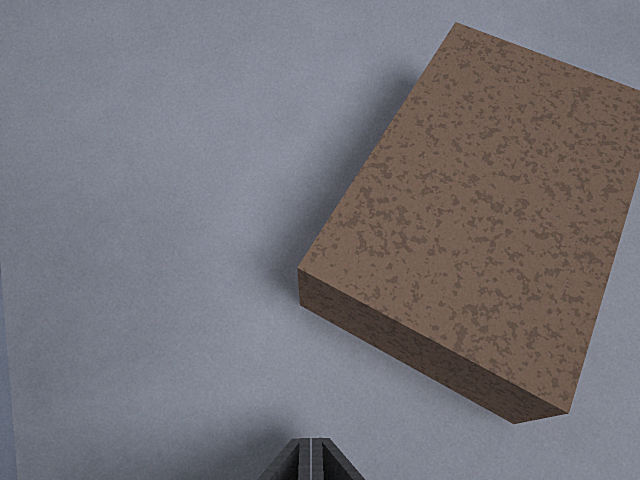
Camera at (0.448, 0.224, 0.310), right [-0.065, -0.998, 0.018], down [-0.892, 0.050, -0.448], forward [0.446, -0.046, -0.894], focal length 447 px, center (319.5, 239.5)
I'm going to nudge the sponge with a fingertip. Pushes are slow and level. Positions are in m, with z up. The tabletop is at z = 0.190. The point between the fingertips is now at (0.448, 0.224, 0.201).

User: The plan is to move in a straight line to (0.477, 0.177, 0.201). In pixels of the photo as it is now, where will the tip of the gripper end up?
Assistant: (492, 324)

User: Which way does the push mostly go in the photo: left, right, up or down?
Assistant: right

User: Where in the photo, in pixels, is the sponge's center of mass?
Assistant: (481, 201)

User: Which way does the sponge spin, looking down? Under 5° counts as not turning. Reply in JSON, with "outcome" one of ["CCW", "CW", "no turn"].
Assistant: {"outcome": "CCW"}

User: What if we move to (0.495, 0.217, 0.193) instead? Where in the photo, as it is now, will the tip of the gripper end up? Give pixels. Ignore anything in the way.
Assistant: (326, 279)
